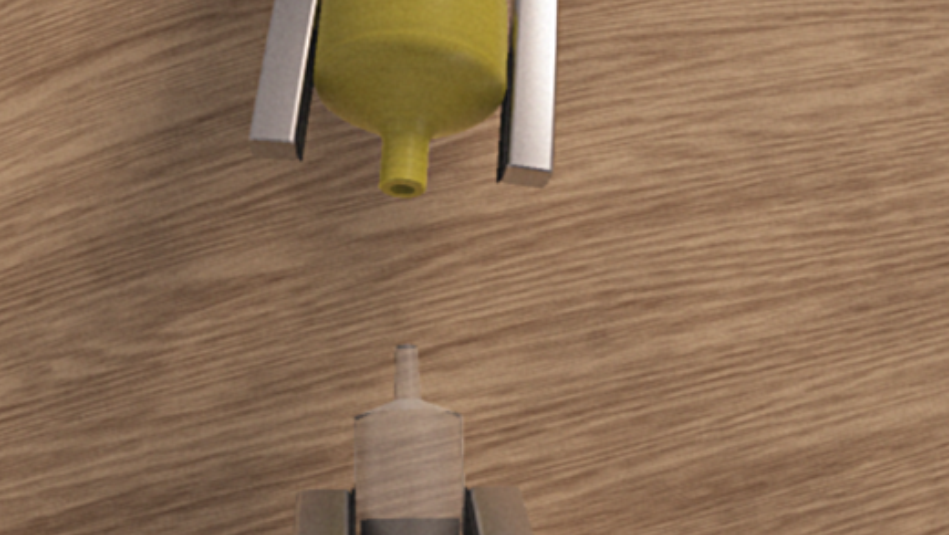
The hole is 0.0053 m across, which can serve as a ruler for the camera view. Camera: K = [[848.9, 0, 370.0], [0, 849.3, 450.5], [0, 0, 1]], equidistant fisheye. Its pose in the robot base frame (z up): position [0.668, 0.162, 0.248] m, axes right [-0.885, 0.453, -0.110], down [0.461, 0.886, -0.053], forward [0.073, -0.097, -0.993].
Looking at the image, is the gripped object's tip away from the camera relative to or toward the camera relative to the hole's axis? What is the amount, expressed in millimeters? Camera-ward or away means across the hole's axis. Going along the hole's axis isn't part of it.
toward, 8 mm

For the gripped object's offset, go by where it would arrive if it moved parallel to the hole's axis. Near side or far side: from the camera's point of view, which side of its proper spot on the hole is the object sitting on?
Near side

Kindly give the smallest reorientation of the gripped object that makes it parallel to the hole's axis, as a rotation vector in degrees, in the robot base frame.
[1, 0, -5]

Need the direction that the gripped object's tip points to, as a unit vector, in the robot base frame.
[-0.44, -0.90, -0.04]

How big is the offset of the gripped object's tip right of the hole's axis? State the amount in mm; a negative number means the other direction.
3

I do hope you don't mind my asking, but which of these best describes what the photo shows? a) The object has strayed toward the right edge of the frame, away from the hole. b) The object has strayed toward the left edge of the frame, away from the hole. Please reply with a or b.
a

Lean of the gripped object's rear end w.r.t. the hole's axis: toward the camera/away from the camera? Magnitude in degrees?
away, 0.2°

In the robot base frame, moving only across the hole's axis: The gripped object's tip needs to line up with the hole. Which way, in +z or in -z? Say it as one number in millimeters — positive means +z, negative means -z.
-8

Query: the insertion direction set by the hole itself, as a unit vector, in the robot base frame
[-0.51, -0.86, -0.05]
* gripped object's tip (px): (406, 346)
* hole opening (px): (402, 189)
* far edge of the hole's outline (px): (402, 194)
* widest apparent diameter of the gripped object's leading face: 22 px
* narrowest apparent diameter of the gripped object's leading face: 5 px
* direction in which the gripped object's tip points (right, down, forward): [-0.02, -1.00, 0.10]
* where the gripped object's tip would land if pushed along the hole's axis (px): (417, 174)
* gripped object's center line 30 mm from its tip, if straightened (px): (394, 511)
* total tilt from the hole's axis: 5.1°
